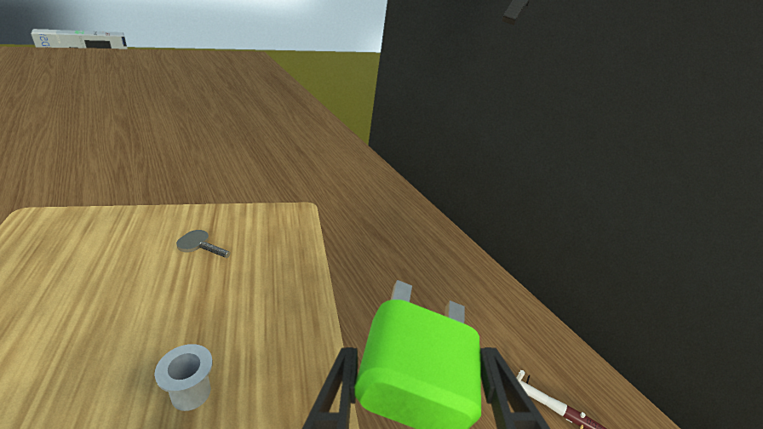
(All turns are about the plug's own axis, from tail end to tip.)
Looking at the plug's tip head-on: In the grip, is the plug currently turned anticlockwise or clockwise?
Anticlockwise

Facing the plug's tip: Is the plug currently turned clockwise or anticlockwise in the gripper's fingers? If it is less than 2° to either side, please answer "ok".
Anticlockwise

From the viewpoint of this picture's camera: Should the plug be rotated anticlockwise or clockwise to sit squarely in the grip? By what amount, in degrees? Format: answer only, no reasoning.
19° anticlockwise
